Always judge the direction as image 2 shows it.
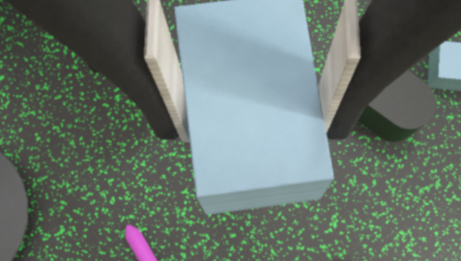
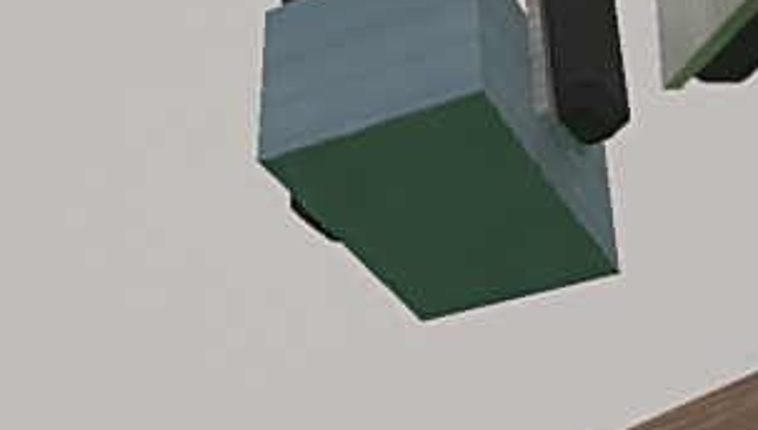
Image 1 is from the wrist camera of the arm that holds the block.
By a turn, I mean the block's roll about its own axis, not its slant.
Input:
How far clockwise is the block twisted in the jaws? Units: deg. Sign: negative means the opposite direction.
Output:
+7.8
